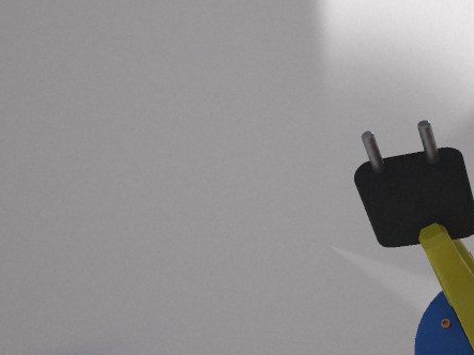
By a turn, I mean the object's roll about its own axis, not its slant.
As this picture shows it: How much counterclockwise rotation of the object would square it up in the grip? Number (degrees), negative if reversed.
+18

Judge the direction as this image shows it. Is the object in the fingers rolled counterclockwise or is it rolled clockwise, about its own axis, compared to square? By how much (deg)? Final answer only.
clockwise, 18 degrees

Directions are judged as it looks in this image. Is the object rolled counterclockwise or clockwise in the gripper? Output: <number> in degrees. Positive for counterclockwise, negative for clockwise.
-18

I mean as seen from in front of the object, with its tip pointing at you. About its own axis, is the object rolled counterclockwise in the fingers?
no
